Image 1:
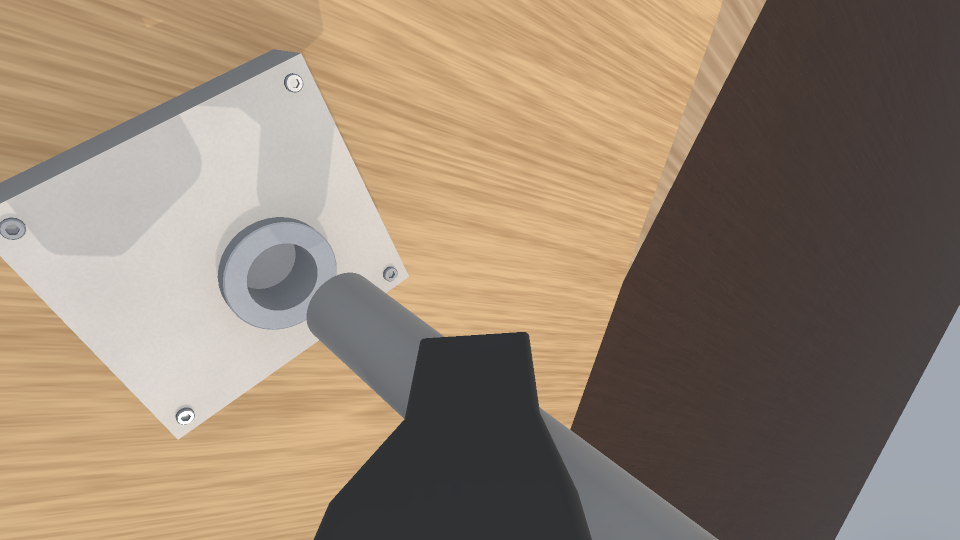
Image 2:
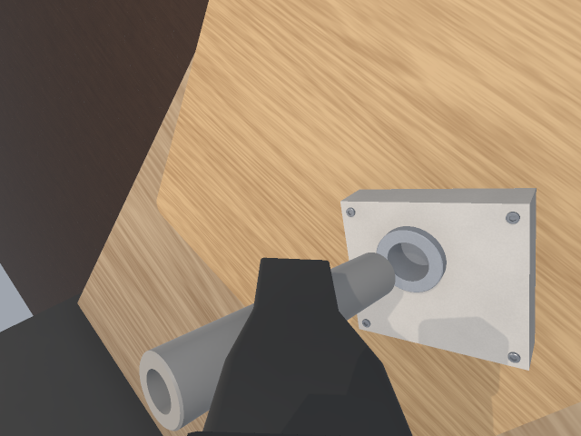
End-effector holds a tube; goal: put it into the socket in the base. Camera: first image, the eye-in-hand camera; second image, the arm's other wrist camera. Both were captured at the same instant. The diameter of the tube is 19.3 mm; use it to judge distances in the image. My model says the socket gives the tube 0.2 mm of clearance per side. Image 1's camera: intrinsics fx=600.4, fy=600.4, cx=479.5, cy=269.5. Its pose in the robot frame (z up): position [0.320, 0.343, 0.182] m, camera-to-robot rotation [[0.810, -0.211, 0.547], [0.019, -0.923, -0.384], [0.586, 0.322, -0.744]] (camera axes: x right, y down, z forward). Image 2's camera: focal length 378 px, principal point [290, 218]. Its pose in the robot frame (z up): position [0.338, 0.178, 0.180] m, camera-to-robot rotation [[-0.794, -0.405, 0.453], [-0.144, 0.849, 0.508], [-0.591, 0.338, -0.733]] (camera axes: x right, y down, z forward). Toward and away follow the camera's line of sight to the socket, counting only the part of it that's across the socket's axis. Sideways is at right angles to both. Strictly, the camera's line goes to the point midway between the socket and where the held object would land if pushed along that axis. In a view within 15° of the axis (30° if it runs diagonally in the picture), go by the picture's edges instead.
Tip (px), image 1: [340, 306]
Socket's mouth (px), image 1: [283, 277]
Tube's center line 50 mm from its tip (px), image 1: [471, 415]
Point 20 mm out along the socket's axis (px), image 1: [310, 303]
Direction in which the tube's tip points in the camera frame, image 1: [-0.68, -0.41, 0.61]
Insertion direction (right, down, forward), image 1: [-0.59, -0.32, 0.74]
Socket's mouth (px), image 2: [407, 262]
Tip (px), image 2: [374, 274]
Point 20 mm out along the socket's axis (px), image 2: [390, 282]
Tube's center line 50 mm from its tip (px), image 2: [297, 316]
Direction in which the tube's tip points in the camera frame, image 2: [0.67, -0.17, 0.73]
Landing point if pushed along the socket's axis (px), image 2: [395, 252]
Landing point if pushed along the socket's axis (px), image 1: [307, 277]

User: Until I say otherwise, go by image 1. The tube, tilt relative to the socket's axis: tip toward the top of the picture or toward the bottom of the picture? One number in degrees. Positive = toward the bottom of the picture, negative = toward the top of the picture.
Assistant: -8

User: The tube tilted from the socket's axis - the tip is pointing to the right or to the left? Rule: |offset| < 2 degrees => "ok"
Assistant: Left

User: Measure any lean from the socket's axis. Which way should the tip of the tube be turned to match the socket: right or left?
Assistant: Right

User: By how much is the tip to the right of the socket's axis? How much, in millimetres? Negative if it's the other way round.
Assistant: 6.8

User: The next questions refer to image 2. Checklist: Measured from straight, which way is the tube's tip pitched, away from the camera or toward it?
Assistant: The tip is pitched 5° away from the camera.
